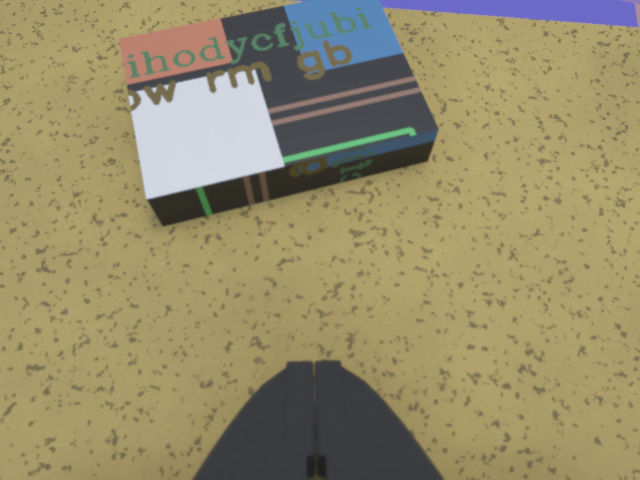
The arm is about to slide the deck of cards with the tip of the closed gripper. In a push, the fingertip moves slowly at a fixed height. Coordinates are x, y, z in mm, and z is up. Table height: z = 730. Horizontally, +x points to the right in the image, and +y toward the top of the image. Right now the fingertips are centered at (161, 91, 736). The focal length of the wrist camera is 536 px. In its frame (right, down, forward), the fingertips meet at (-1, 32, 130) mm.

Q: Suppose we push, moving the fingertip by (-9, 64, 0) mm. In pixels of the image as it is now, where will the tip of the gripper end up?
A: (284, 149)

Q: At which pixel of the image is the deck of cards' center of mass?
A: (273, 100)

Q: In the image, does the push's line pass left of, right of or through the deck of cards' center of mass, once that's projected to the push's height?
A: Through it

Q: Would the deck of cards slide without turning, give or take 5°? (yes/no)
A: yes
